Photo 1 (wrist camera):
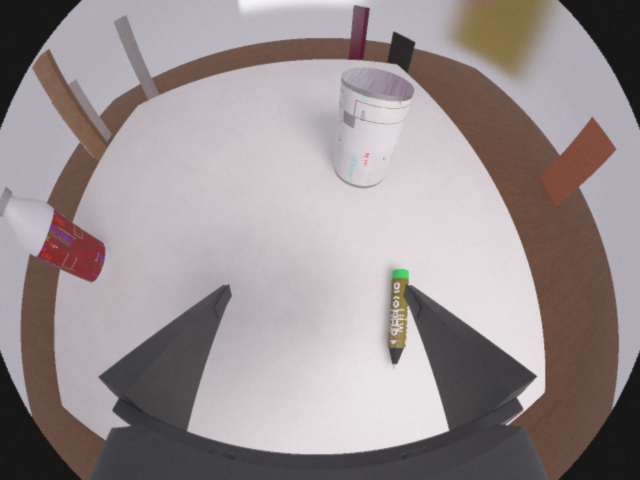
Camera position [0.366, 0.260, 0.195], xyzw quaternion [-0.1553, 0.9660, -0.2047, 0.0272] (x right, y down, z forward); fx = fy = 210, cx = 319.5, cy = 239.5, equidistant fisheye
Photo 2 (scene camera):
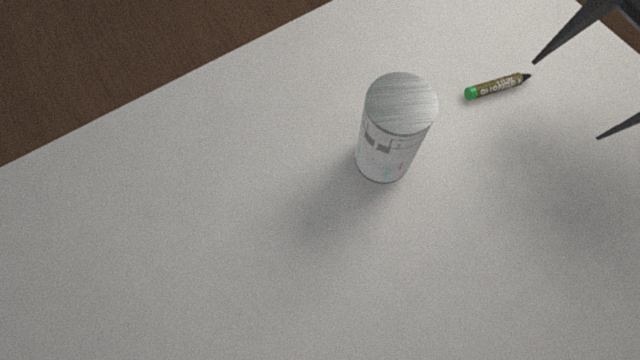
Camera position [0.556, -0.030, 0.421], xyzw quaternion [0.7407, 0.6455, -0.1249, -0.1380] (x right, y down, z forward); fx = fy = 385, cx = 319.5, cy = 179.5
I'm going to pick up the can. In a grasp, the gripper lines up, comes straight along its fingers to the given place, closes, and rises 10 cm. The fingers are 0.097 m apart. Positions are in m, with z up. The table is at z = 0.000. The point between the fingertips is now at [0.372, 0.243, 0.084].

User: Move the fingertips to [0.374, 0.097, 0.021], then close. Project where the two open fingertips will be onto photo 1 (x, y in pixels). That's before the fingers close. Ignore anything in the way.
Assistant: [313, 173] and [398, 176]

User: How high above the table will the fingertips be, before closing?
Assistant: 0.021 m

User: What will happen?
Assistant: A finger catches its edge, and pushes it aside.
